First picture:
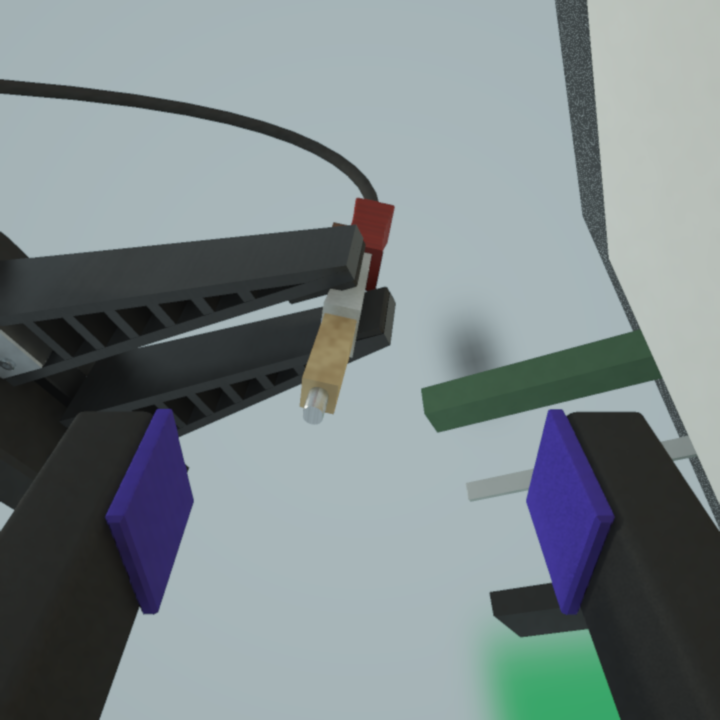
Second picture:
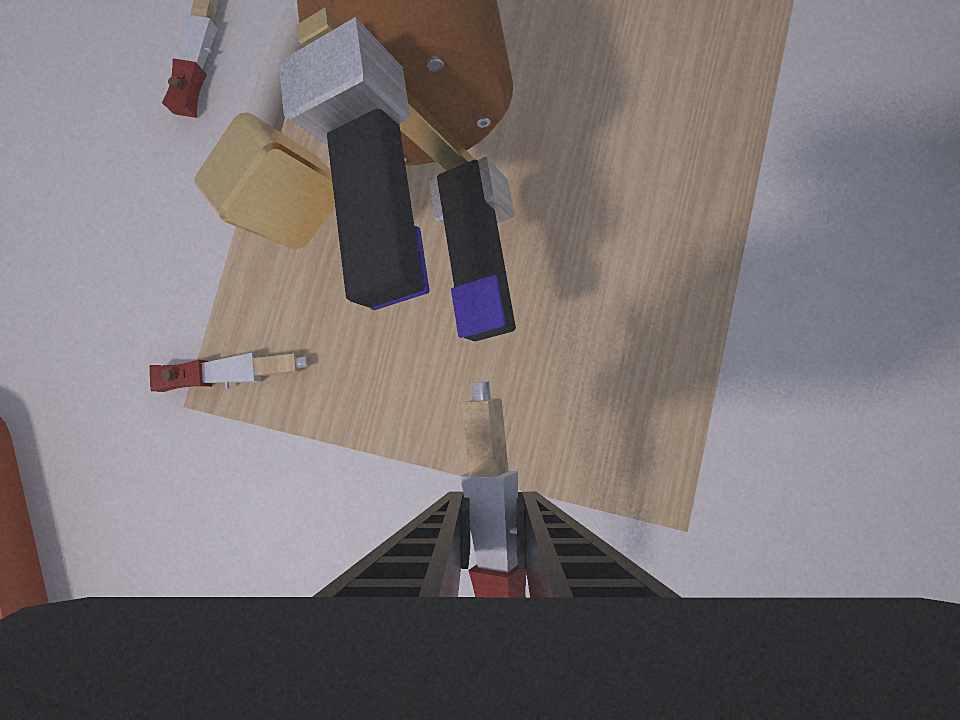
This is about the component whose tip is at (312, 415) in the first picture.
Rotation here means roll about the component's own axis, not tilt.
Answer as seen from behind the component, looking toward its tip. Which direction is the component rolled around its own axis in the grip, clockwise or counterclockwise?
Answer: counterclockwise
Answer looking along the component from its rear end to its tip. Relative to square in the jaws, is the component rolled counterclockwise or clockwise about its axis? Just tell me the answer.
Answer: counterclockwise
